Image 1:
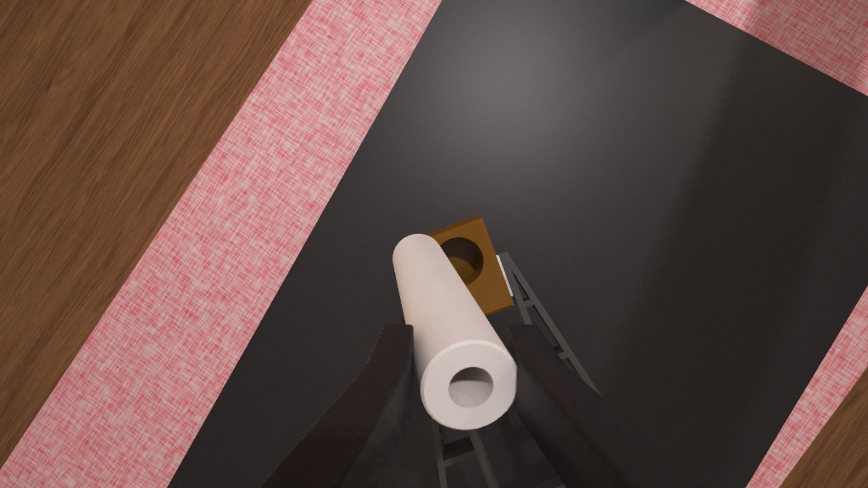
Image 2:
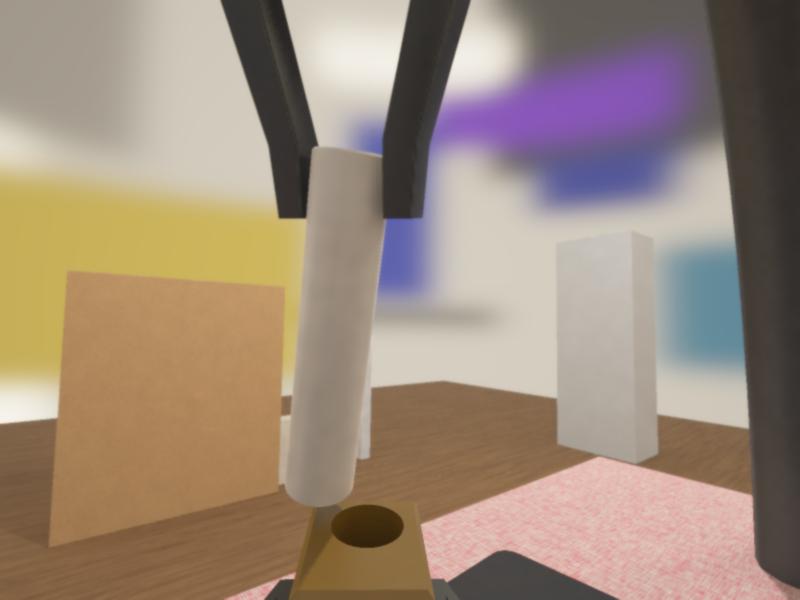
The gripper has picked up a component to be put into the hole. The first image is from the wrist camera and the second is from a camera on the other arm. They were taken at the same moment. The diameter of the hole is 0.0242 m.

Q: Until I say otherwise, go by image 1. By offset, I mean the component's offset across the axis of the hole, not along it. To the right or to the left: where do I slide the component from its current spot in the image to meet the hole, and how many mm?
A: To the right, 20 mm
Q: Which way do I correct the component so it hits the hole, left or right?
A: right
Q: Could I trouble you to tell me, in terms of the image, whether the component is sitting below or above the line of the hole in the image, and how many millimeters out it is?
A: Above, 3 mm
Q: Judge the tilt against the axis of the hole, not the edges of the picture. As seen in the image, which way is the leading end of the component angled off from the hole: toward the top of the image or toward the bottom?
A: top
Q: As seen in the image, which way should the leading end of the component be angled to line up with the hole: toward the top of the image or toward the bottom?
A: bottom
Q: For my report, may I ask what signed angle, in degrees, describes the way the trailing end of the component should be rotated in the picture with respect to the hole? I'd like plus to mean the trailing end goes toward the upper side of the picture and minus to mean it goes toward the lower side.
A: +8°
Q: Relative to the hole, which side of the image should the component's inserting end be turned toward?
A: Right
